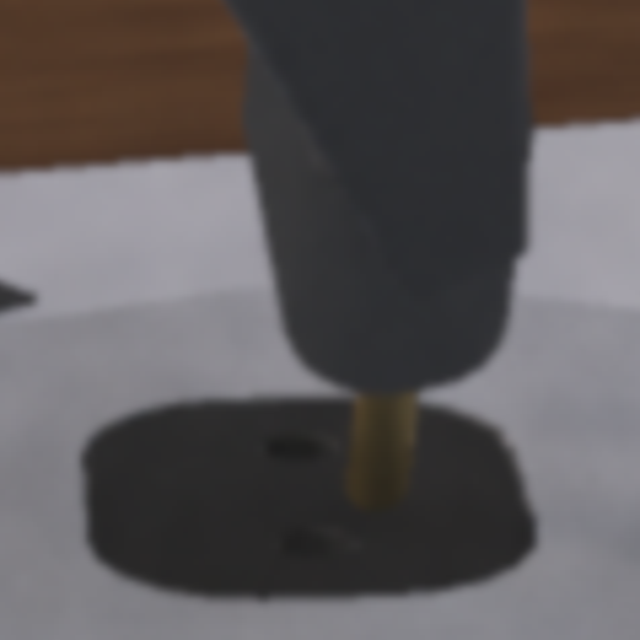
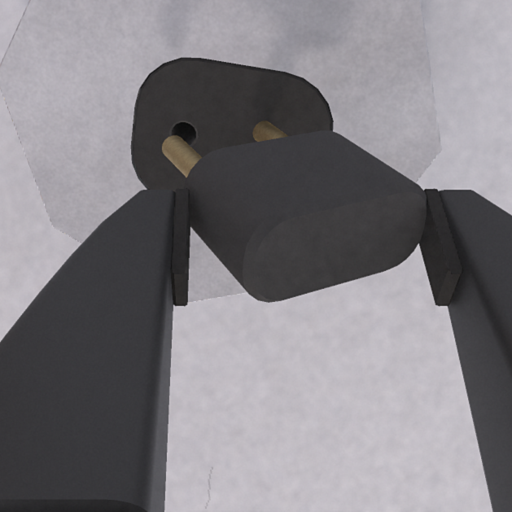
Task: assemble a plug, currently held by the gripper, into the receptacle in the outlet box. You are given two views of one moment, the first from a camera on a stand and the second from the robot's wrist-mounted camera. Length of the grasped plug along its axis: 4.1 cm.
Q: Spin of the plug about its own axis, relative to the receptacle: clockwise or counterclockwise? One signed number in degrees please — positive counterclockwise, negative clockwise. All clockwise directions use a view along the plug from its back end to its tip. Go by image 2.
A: 7
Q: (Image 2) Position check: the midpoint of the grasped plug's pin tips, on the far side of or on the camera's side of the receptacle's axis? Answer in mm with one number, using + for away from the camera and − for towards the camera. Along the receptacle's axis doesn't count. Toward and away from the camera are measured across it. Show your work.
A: Image 2: tip at (217, 137), receptacle at (229, 142)
Image 1: tip at (354, 385), receptacle at (307, 492)
Let g be the gap along the axis, d the offset away from image 2's camera, and s the offset to the right in image 2
s ≈ -2.5 mm
In image 2 it looks -0.4 mm out along the axis: 0.34 g + 0.94 d + 0.03 s = -0.4
In image 1 it looks 7.7 mm out along the axis: 0.93 g + 0.01 d - 0.36 s = 7.7
Solving: g = 7.3 mm, d = -3.0 mm
So: -3.0
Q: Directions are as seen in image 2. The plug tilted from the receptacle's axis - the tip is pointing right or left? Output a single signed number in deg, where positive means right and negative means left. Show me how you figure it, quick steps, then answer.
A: Tip at (217, 137)
30 mm back along its center line: (302, 209)
If it were straight, that would be at (198, 201)
The difference has a component of 104.1 px right
At about 6.49 px/mm, that's 104.1 / 6.49 = 16.0 mm
Its back end leans asin(16.0 / 30) = 32° that way, so its tip points left
So: -32
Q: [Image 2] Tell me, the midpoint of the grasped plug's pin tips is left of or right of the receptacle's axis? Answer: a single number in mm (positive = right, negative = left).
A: -2.5
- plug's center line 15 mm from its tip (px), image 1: (369, 256)
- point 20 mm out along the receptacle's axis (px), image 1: (322, 229)
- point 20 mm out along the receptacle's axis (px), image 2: (220, 180)
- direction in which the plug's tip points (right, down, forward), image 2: [-0.44, -0.45, 0.78]
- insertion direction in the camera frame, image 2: [0.10, -0.40, 0.91]
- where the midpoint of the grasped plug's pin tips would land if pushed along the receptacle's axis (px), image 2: (221, 125)
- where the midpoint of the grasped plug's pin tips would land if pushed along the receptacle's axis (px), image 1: (349, 480)
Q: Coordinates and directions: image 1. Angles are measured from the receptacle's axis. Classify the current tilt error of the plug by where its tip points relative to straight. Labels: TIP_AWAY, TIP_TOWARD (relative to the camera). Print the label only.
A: TIP_AWAY
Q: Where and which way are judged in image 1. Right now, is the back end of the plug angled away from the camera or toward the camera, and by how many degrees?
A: Toward the camera, 32 degrees
